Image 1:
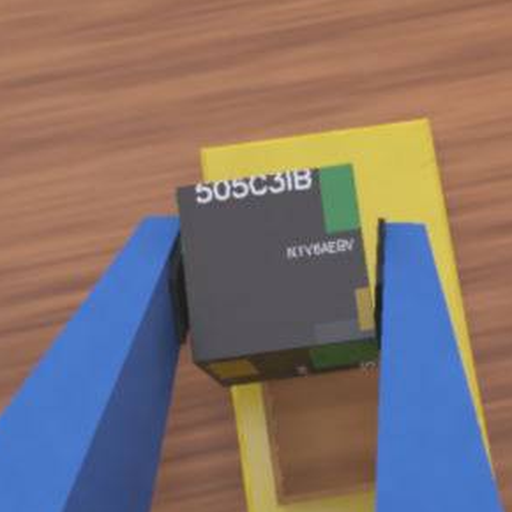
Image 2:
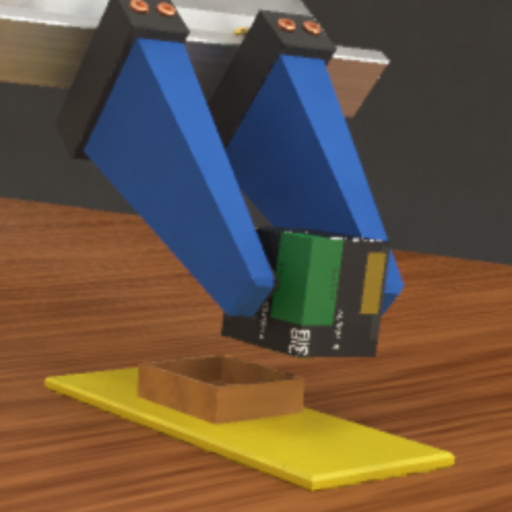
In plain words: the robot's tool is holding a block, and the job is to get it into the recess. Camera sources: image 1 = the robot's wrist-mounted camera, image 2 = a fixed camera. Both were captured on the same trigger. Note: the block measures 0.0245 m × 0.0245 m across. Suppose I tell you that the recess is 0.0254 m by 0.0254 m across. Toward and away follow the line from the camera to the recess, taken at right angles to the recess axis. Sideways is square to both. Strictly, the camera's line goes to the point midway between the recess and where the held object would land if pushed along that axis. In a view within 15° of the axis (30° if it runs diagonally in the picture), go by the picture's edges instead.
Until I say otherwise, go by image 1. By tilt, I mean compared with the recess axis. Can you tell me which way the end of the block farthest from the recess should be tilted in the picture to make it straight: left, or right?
Right
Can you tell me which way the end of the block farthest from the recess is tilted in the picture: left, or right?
Left
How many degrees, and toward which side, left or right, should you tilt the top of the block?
4 degrees, right
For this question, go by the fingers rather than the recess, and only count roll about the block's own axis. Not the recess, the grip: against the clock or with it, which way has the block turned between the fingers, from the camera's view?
against
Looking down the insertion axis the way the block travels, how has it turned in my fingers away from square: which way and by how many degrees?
Counterclockwise, 10 degrees
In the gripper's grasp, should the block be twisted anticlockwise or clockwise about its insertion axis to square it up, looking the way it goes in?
Clockwise
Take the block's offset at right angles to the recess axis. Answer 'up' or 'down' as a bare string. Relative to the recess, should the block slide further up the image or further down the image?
down
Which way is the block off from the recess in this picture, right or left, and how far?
Left, 9.6 mm
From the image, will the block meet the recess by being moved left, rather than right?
No
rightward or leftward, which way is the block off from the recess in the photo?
leftward
